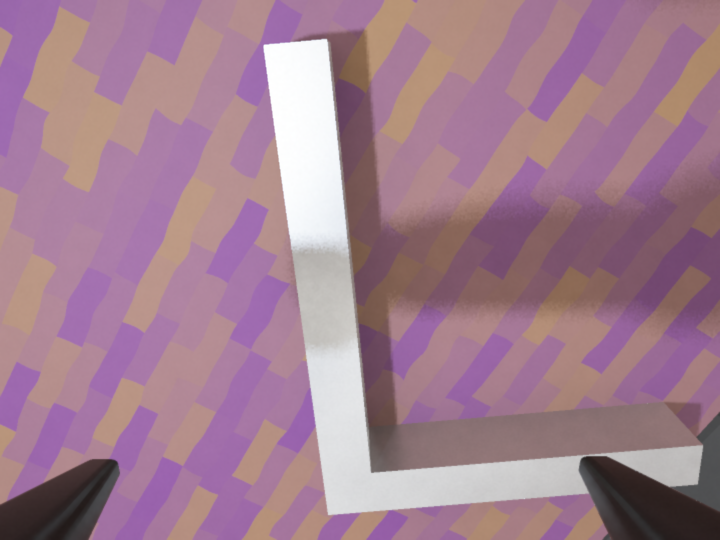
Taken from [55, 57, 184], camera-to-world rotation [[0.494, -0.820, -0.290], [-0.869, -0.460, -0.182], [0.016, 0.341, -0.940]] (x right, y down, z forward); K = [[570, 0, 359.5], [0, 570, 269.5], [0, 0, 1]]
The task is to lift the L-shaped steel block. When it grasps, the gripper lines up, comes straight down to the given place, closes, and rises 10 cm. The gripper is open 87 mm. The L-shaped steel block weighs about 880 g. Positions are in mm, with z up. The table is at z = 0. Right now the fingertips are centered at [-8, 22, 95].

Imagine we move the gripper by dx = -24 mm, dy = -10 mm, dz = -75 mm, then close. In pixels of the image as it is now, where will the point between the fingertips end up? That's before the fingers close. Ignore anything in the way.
[340, 378]

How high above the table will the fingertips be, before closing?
20 mm

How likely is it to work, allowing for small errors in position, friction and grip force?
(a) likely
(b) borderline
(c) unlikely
b

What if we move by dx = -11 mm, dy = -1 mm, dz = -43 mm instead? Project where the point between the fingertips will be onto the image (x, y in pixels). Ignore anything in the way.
[332, 390]

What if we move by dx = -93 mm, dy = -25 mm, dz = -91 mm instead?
[290, 509]

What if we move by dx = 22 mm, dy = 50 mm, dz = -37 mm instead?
[203, 196]

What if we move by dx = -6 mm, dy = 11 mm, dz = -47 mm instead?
[302, 348]

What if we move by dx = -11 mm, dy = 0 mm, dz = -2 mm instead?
[323, 499]
